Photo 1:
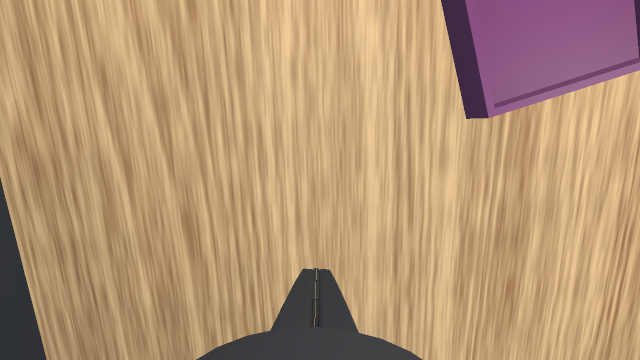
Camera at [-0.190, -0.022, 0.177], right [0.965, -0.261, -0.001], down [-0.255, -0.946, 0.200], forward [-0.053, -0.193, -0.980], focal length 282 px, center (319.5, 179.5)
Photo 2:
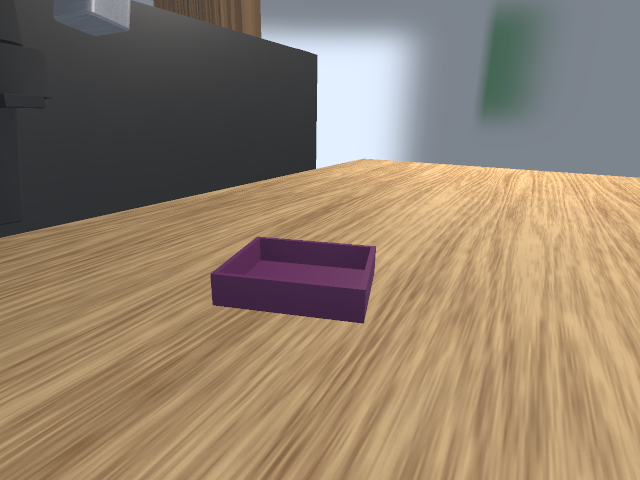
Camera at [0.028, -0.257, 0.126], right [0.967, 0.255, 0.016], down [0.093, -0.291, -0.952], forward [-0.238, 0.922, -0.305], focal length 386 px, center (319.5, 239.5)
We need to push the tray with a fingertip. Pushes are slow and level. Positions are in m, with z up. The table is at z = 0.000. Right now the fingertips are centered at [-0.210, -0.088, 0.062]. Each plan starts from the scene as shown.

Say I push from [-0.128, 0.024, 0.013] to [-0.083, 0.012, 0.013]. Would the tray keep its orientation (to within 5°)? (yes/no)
yes

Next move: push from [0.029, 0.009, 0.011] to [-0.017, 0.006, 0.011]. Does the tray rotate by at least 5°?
No

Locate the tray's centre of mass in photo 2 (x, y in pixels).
[301, 278]

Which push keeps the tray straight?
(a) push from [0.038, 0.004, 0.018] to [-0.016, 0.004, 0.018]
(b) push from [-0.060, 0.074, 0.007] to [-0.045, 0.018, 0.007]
(a)

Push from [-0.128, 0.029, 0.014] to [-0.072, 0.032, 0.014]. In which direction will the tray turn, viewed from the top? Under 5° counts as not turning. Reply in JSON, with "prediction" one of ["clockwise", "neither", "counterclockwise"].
{"prediction": "clockwise"}

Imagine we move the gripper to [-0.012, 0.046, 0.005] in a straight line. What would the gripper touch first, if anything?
The tray

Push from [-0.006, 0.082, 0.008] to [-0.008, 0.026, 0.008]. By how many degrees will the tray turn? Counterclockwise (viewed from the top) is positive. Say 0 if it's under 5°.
-18

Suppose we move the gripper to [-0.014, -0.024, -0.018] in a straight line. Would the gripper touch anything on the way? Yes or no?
Yes

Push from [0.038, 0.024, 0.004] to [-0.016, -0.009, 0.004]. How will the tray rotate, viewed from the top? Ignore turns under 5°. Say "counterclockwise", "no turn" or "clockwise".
clockwise

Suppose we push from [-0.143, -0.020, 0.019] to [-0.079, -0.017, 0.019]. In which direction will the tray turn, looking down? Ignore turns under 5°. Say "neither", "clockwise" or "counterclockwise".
counterclockwise

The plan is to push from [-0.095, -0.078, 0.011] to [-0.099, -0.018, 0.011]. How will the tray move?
It slides, and turns clockwise by about 20° (seen from above).
